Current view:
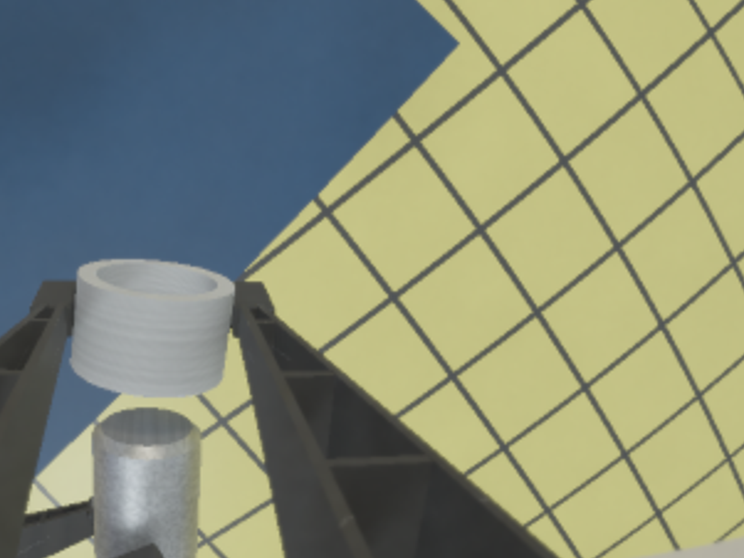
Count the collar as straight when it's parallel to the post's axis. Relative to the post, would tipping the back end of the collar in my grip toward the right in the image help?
No
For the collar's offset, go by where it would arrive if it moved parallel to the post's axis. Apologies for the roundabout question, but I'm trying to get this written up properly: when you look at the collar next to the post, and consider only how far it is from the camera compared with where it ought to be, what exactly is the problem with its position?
It's too far from the camera
